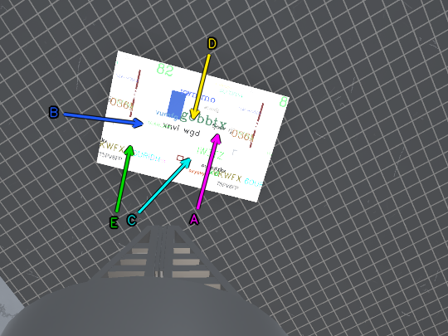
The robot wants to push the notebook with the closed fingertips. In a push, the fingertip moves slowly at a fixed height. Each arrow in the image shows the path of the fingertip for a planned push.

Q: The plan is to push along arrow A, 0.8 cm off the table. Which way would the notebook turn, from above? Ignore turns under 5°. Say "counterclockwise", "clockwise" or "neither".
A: counterclockwise

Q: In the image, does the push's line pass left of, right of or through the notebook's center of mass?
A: Right of it

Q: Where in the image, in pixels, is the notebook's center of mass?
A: [191, 130]

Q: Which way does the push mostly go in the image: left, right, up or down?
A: up

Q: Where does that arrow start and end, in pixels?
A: From [197, 208] to [217, 135]
